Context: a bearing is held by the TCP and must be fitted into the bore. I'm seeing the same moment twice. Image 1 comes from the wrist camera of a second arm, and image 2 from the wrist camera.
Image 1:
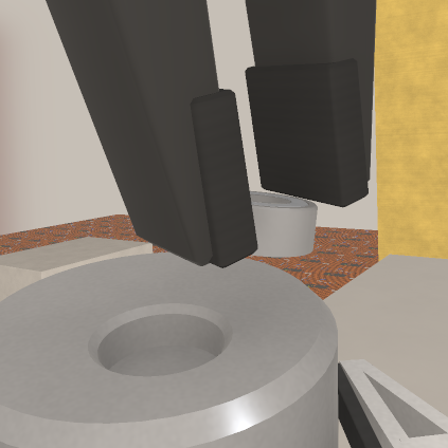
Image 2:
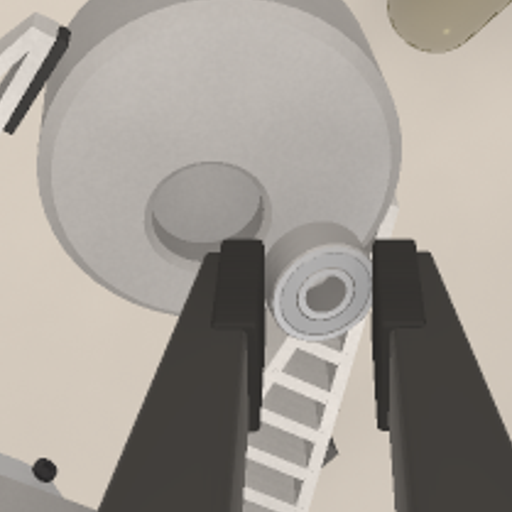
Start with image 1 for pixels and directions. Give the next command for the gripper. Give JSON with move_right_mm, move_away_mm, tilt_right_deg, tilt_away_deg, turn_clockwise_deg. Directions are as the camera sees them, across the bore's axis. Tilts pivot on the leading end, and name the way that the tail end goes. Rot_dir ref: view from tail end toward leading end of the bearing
{"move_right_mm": -13.9, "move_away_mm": -5.4, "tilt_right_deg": -8, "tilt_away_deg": -6, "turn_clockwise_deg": 0}
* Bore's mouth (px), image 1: (161, 335)
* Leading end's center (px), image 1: (256, 242)
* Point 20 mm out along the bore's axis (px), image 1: (151, 192)
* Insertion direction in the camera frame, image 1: [0.04, 0.98, 0.18]
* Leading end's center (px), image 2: (312, 269)
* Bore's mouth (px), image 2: (208, 217)
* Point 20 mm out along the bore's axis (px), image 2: (217, 295)
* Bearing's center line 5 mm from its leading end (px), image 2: (323, 288)
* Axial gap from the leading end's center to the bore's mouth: 10.6 mm
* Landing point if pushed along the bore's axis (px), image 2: (302, 230)
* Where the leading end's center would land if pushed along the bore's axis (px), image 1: (258, 310)
